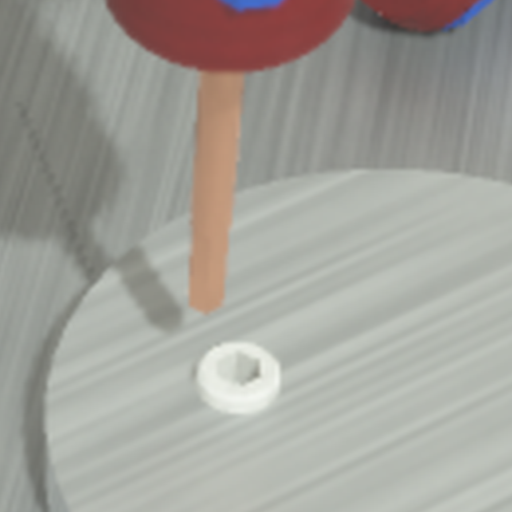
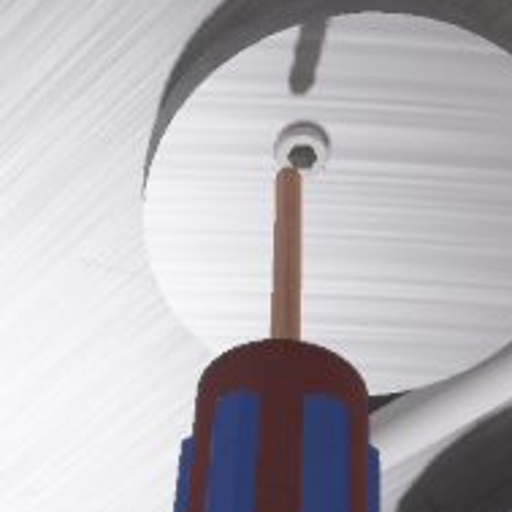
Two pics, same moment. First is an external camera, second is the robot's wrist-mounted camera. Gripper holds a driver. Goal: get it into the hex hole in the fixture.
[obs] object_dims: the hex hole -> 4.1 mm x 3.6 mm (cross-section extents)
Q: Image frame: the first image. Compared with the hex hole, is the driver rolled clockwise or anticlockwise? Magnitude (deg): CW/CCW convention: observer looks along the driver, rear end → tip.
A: 3° clockwise
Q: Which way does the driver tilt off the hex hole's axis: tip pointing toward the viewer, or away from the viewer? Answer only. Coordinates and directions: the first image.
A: away
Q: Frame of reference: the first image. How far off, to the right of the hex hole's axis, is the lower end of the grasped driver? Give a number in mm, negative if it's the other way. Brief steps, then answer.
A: Tip at (205, 299), hex hole at (238, 368)
Gap along the axis ≈ 8.0 mm
Pushed straight in, it lands at (201, 369)
Its miss has a component of 37.2 px to the left
Scale that way ≈ 12.04 px/mm
Offset = 37.2 / 12.04 = 3.1 mm
=> -3.1
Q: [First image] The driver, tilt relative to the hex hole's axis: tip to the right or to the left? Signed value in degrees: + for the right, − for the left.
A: -1
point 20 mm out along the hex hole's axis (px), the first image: (252, 182)
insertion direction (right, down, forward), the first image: [0.03, 0.60, 0.80]
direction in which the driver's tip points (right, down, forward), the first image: [0.04, 0.44, 0.90]
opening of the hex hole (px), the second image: (302, 157)
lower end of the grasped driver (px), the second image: (289, 175)
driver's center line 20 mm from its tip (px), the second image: (286, 285)
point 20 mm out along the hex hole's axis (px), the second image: (322, 238)
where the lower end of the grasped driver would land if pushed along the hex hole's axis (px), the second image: (282, 145)
